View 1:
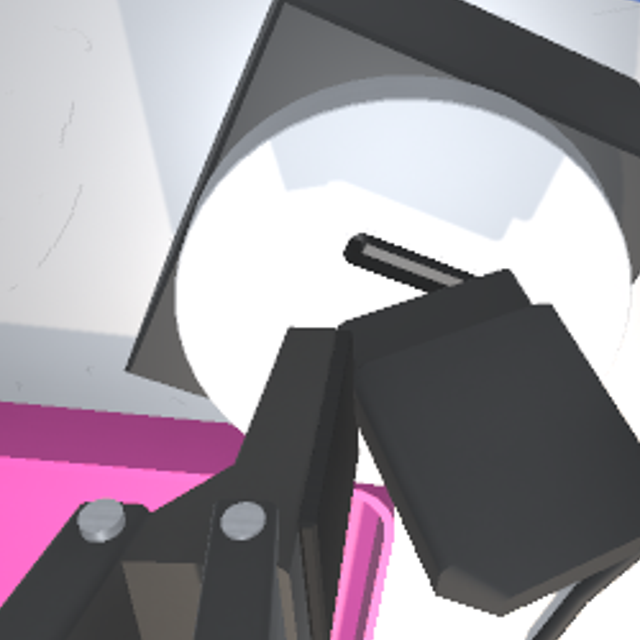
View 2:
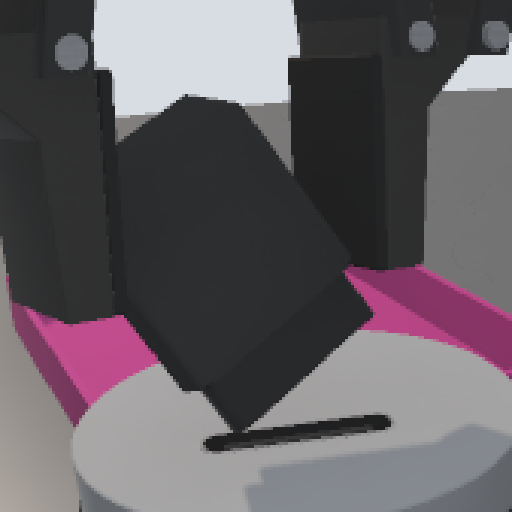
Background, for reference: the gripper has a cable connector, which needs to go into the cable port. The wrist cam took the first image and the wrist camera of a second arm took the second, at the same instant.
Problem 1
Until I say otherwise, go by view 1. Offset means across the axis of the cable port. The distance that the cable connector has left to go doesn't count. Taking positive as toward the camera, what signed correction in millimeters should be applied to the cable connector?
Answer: -1.6 mm
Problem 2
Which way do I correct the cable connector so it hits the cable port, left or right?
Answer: right
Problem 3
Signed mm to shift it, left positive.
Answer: -1.4 mm
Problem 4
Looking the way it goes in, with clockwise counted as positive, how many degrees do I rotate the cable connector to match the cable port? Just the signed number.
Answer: +25
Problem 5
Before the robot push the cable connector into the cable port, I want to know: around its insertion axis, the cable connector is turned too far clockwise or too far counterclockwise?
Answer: Too far counterclockwise
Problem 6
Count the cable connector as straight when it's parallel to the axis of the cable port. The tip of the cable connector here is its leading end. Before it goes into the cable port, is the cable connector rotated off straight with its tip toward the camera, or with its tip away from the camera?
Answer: It's rotated with its tip toward the camera.
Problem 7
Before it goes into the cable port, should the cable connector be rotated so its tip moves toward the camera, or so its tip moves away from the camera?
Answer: It should be rotated so its tip moves away from the camera.
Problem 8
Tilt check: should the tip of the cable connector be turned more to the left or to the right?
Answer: right
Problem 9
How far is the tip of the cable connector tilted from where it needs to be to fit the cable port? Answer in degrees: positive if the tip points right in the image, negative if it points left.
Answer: -21°
